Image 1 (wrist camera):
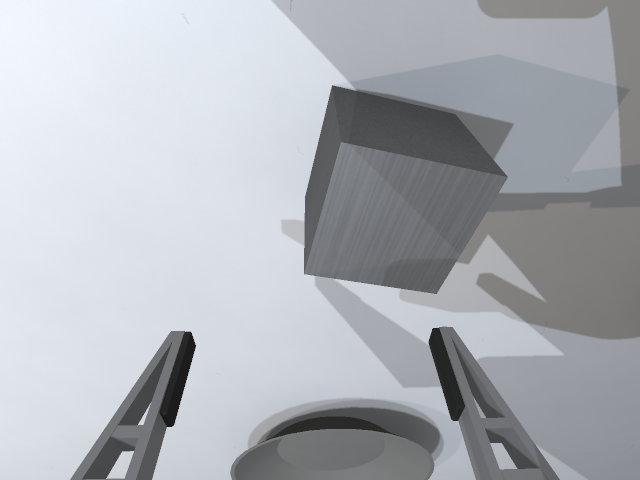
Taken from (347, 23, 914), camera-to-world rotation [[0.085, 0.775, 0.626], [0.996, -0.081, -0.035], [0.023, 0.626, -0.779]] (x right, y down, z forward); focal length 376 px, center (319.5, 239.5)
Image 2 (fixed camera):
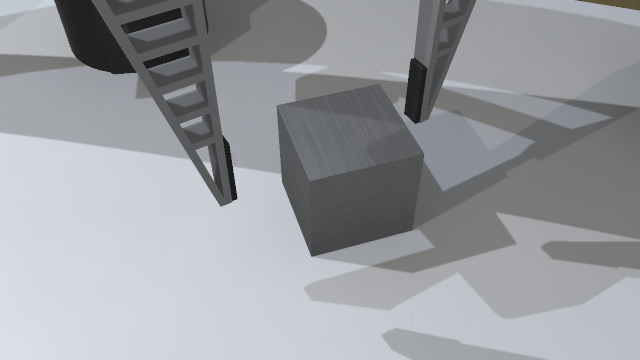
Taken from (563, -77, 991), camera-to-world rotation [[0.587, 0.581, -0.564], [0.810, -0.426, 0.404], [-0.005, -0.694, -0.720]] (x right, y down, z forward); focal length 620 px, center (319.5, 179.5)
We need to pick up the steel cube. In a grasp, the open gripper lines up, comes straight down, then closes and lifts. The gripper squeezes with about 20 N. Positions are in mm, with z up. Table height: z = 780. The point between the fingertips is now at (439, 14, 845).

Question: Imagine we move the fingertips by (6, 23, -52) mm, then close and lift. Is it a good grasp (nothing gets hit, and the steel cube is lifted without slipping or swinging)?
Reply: No.

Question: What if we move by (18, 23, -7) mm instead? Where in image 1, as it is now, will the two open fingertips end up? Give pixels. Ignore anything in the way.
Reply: (282, 347) and (488, 343)

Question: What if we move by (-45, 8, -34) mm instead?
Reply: (202, 142) and (442, 141)

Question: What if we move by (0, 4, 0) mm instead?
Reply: (207, 337) and (443, 333)

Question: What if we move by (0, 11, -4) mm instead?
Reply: (233, 324) and (462, 320)
